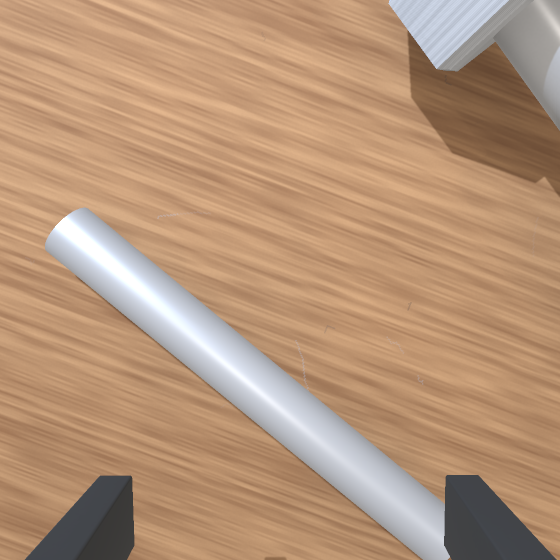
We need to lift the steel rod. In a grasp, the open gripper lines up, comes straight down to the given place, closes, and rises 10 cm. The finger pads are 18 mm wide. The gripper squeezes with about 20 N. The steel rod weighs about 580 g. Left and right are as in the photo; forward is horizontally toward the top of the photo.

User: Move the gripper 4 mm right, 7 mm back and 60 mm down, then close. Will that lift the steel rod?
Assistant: No

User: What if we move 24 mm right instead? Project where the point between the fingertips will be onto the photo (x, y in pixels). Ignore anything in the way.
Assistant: [389, 512]

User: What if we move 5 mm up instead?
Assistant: [288, 523]

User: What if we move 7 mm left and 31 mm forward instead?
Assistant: [256, 385]
